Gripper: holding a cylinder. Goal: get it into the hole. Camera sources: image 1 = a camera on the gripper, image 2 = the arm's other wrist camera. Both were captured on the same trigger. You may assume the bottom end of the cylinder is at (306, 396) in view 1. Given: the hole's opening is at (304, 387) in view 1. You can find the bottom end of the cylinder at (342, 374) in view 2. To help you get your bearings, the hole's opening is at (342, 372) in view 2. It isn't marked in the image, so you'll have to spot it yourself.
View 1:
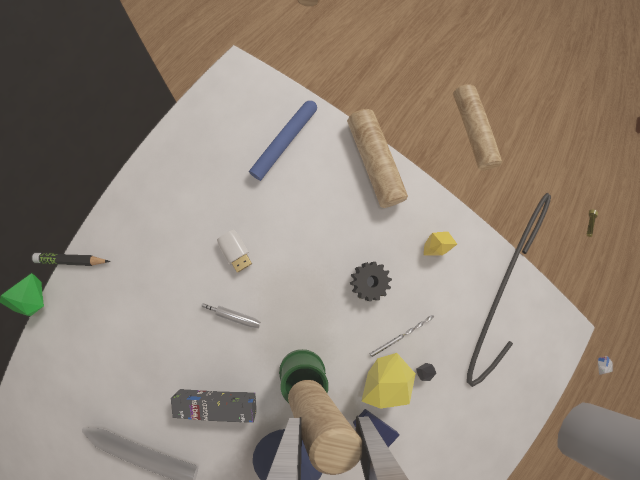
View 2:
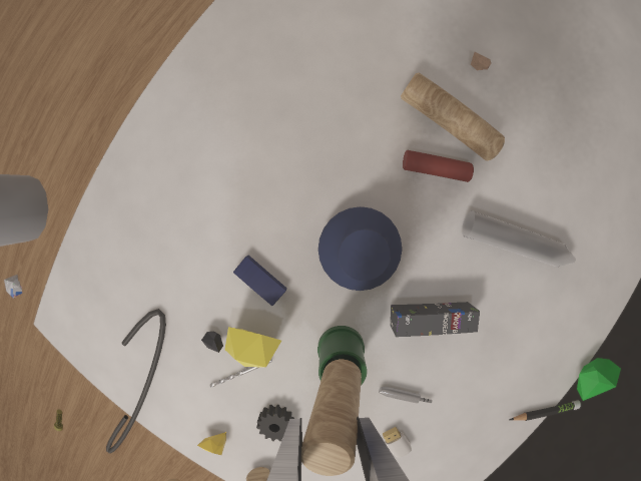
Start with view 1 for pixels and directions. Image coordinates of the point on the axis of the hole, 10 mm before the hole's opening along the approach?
(305, 391)
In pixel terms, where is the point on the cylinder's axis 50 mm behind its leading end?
(321, 424)
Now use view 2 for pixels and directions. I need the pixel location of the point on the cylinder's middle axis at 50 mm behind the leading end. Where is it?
(334, 416)
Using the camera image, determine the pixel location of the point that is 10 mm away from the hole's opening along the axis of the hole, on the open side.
(343, 379)
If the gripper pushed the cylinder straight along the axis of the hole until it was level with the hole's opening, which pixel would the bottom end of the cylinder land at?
(341, 368)
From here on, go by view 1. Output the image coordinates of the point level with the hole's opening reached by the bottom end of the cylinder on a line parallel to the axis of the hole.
(305, 392)
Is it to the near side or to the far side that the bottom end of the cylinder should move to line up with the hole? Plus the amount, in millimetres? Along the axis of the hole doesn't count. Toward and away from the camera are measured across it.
Near side, 4 mm
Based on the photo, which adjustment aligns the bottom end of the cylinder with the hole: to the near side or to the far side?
Near side
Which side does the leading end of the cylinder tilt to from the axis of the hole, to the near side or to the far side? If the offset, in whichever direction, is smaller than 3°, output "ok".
ok
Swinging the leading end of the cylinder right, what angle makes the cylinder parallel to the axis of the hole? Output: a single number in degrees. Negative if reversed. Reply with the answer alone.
6
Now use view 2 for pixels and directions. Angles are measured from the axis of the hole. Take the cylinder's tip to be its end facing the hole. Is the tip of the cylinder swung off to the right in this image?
Yes.
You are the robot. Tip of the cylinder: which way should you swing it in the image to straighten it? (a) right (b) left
b
